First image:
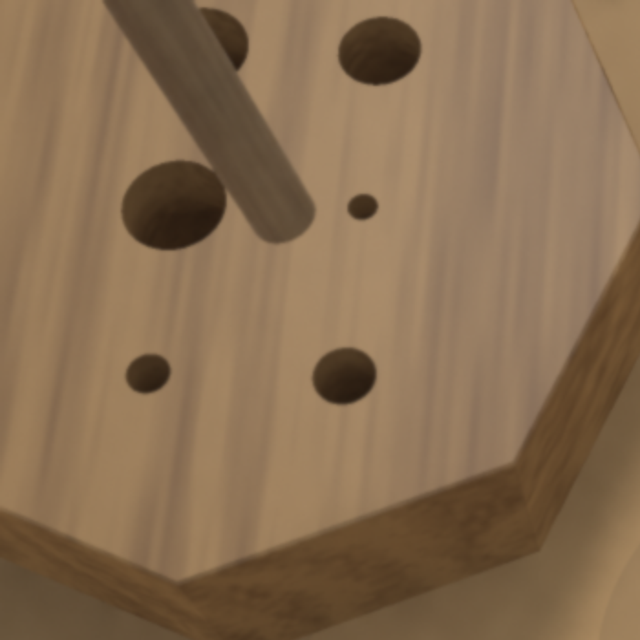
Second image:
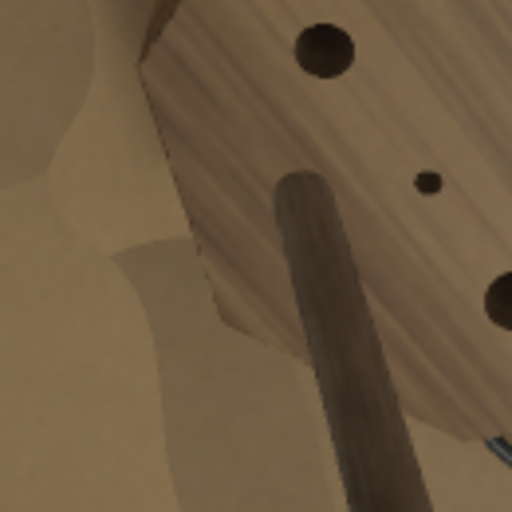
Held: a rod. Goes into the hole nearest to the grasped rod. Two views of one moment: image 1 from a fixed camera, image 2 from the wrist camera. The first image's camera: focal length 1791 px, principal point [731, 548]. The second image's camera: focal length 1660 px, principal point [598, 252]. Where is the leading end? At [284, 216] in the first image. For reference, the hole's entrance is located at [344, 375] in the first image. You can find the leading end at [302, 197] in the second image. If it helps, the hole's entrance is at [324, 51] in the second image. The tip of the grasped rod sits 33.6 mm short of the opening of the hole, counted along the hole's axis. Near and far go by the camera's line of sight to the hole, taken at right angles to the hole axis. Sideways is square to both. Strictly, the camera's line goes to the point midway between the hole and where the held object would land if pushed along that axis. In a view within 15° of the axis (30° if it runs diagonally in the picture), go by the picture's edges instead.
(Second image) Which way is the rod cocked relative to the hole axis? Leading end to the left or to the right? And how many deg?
11° left
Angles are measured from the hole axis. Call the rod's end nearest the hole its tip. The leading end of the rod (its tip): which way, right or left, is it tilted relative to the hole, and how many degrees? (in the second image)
Left, 11°
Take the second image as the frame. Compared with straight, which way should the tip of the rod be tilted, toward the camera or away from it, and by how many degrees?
Toward the camera, 2°
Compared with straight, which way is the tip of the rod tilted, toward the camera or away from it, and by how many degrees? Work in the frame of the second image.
Away from the camera, 2°
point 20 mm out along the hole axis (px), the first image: [304, 286]
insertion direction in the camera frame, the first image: [0.01, 0.37, 0.93]
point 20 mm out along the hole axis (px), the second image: [317, 130]
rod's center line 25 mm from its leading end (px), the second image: [339, 330]
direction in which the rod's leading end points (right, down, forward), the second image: [-0.28, -0.52, 0.81]
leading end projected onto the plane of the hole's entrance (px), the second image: [315, 54]
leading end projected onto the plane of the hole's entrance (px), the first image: [354, 377]
